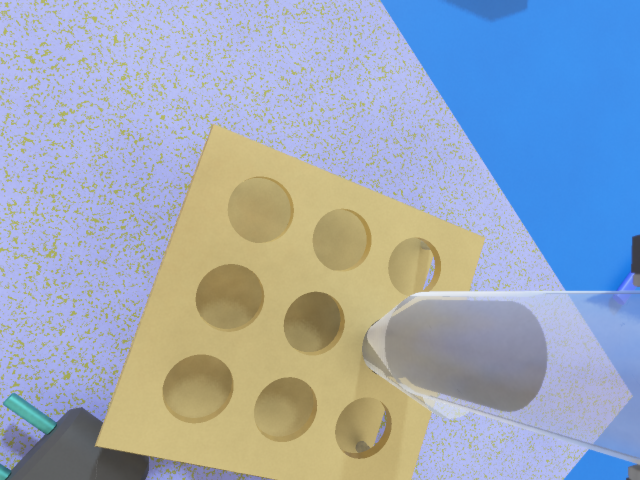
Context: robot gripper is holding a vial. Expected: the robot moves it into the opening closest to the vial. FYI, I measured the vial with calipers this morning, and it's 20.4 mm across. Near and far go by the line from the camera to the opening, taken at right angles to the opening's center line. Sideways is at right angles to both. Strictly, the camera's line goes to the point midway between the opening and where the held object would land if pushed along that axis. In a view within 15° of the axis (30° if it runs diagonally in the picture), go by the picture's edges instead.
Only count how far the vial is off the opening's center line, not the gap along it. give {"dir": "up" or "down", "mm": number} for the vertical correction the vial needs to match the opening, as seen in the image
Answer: {"dir": "down", "mm": 6}
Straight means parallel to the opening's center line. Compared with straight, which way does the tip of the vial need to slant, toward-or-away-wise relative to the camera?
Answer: Away from the camera
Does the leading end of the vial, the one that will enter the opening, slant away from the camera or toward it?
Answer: toward
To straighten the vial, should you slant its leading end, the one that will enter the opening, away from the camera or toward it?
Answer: away
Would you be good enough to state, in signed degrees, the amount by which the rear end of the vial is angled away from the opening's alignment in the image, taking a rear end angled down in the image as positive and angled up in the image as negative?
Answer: -11°
